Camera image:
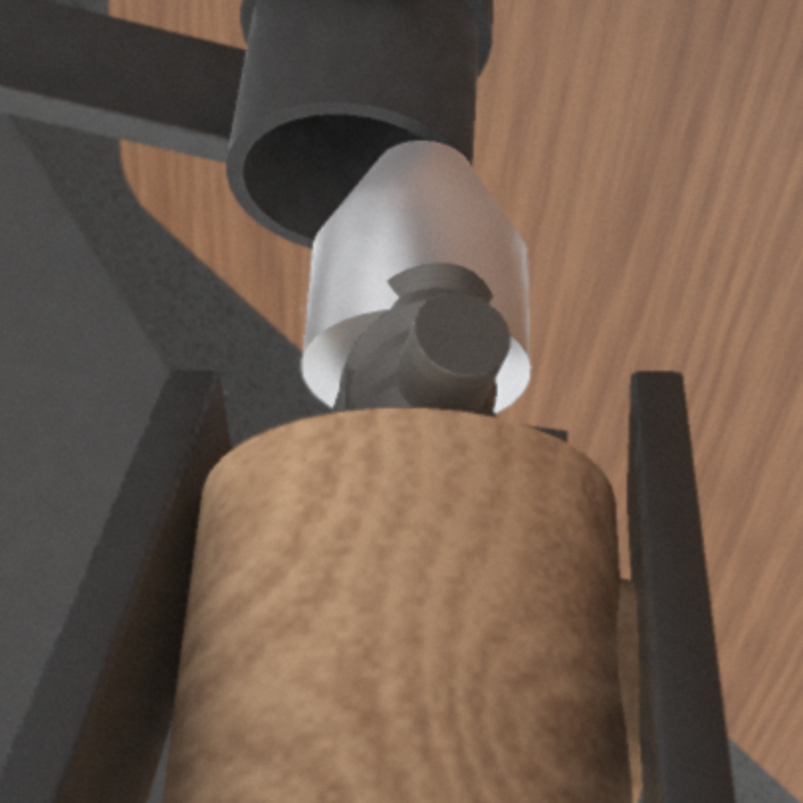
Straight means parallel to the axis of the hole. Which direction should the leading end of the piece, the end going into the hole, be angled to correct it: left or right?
right
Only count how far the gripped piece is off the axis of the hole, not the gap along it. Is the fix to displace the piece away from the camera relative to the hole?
Yes
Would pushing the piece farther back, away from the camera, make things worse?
No
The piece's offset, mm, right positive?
7.4 mm
